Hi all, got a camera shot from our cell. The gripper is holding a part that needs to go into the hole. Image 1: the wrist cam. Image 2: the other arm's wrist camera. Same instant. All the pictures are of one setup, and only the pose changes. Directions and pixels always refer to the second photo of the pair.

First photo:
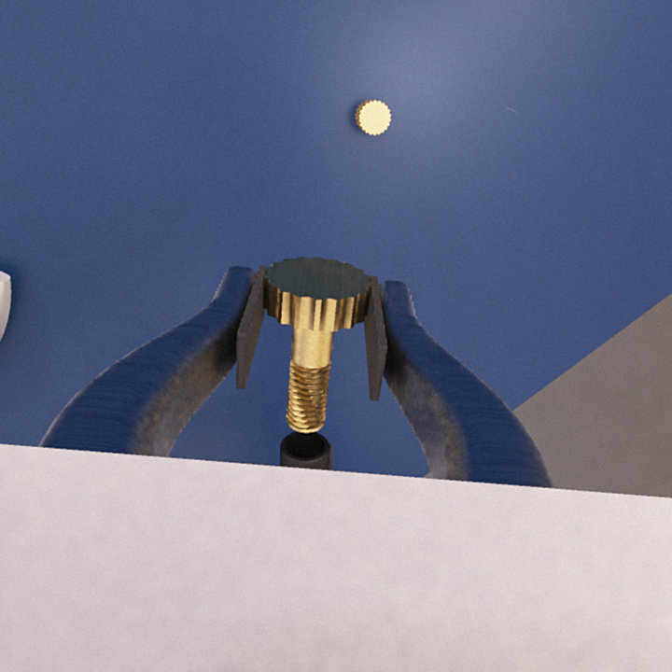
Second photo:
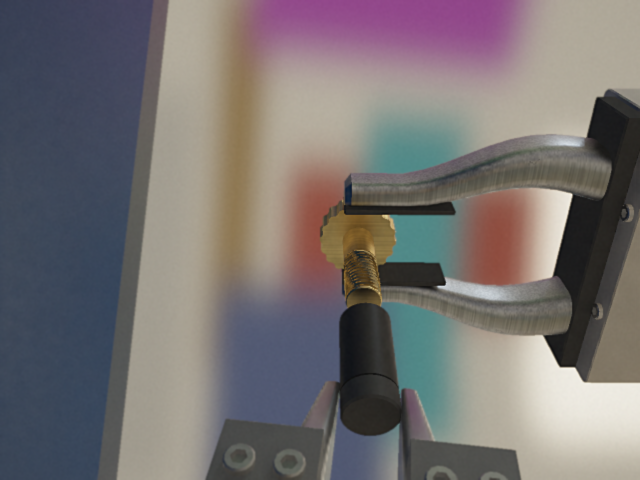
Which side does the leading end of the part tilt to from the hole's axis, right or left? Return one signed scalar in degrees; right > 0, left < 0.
1
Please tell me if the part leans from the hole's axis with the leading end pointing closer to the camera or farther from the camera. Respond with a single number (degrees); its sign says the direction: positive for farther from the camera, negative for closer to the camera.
-3
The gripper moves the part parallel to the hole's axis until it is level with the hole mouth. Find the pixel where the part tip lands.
[365, 321]
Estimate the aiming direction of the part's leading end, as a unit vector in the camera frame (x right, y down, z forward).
[0.00, 0.49, -0.87]

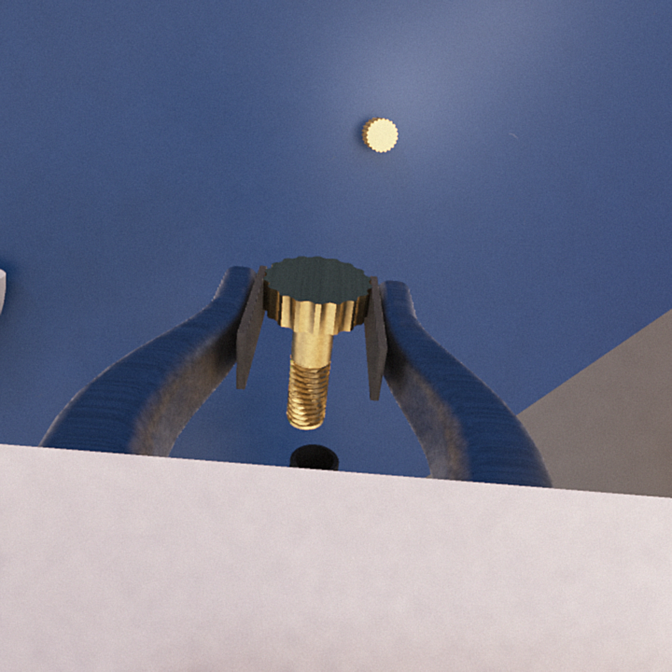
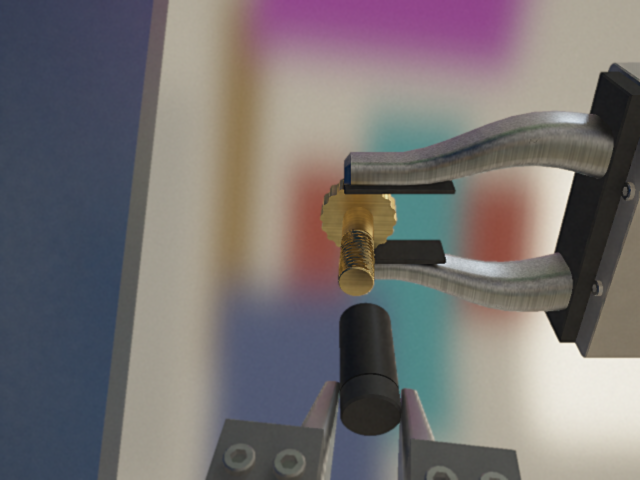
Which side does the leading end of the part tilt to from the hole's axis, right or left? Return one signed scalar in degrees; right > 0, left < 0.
-3
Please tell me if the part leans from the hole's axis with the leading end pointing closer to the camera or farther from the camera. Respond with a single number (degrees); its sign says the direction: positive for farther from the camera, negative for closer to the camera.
0
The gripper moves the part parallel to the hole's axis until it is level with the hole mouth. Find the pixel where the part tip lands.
[357, 311]
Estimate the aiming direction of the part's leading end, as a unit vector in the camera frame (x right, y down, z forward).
[-0.07, 0.54, -0.84]

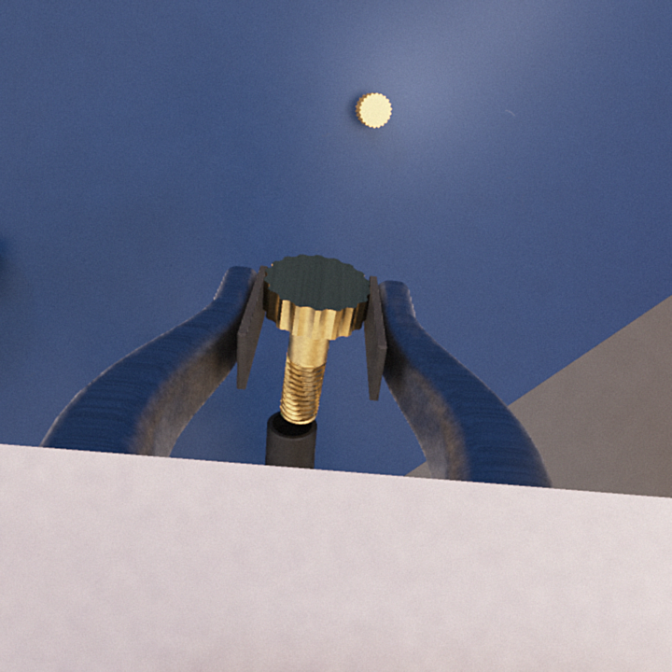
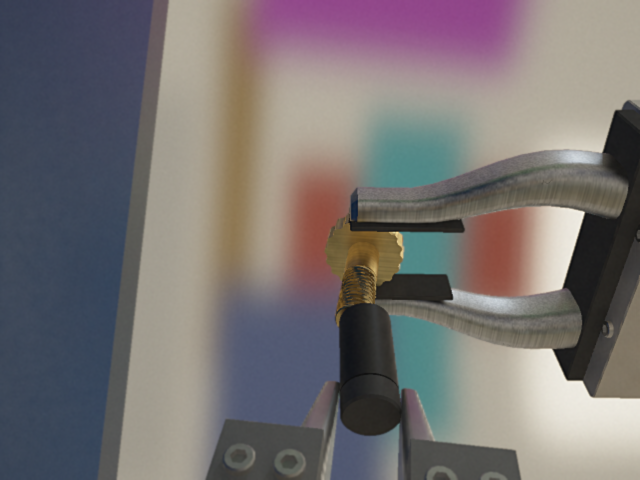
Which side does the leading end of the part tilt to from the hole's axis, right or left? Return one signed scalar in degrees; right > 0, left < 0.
-7
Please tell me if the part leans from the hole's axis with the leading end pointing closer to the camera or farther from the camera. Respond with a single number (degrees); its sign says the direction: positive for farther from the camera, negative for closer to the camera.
-4
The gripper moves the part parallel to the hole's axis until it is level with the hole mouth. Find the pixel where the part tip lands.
[353, 325]
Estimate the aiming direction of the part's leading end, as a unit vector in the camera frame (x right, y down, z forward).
[-0.14, 0.49, -0.86]

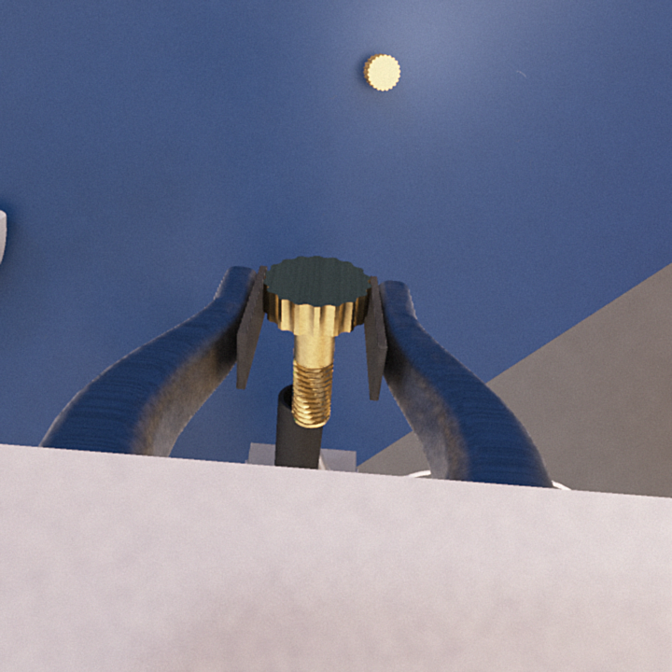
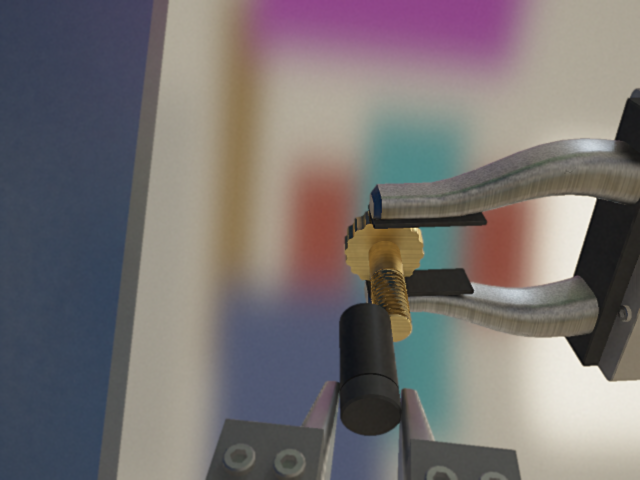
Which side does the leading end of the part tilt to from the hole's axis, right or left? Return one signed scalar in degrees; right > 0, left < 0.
0
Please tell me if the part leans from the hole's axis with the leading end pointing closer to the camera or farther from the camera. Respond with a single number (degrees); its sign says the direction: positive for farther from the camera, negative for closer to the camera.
2
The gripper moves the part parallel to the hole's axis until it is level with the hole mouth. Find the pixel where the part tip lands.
[393, 330]
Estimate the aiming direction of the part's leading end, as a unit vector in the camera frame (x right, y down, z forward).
[-0.02, 0.58, -0.82]

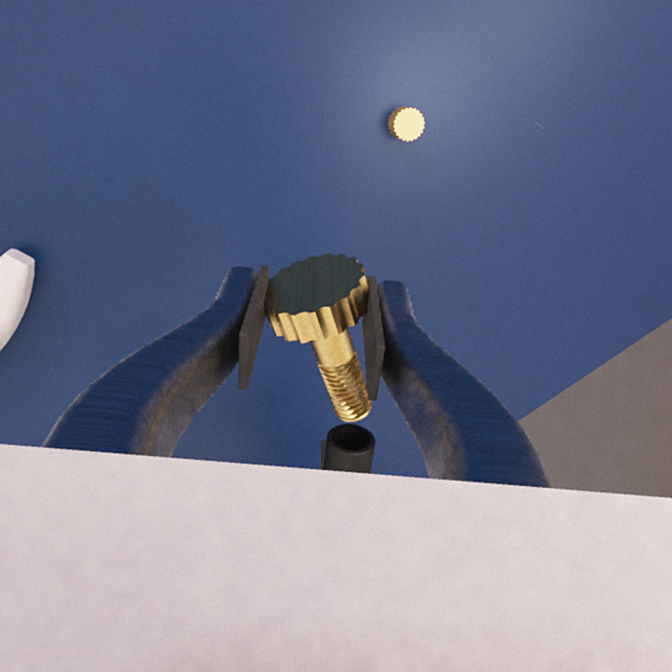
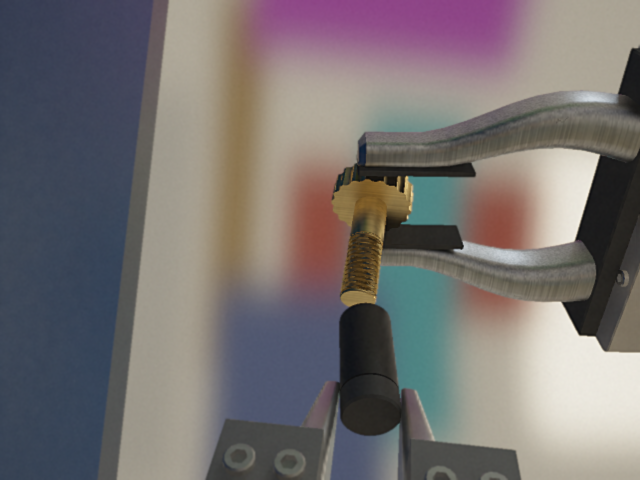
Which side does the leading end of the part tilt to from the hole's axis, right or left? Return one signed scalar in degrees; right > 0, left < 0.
-10
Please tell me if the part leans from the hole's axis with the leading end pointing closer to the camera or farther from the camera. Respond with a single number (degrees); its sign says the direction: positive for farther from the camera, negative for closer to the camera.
20
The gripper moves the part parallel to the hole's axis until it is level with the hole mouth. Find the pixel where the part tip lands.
[358, 320]
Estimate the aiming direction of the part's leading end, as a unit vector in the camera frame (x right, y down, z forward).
[-0.16, 0.79, -0.59]

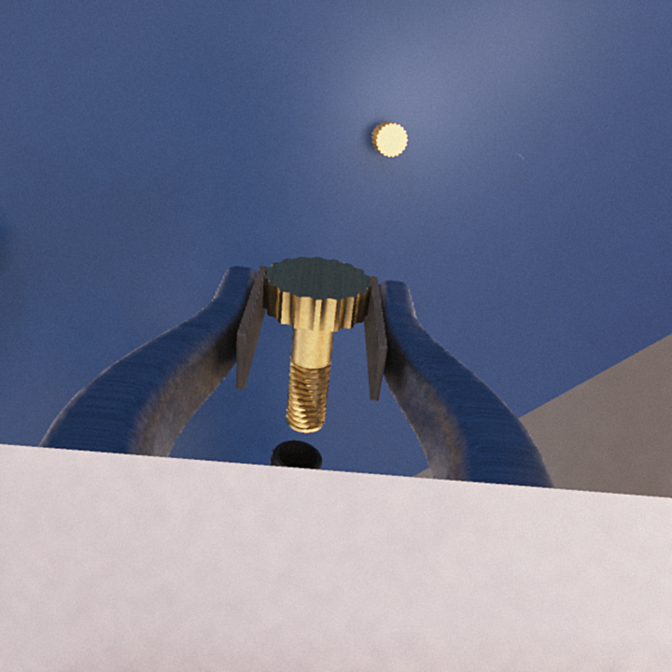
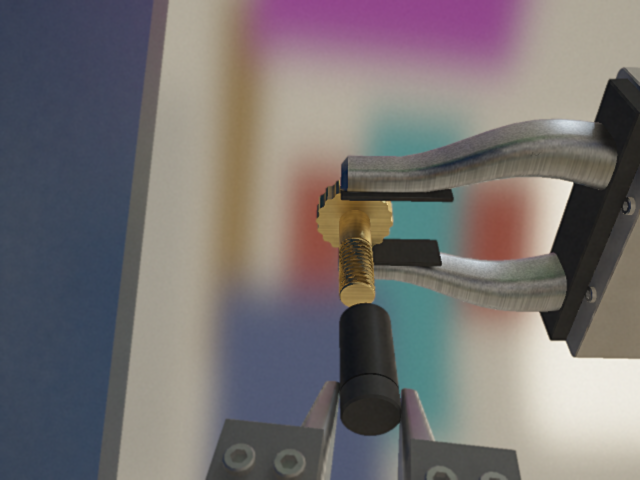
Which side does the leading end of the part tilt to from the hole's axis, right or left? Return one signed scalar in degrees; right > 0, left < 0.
-1
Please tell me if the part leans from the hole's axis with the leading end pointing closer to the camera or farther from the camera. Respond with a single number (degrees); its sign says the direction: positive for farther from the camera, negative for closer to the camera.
6
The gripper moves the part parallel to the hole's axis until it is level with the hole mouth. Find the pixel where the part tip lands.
[358, 321]
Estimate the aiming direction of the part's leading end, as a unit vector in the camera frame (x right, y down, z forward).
[-0.02, 0.64, -0.77]
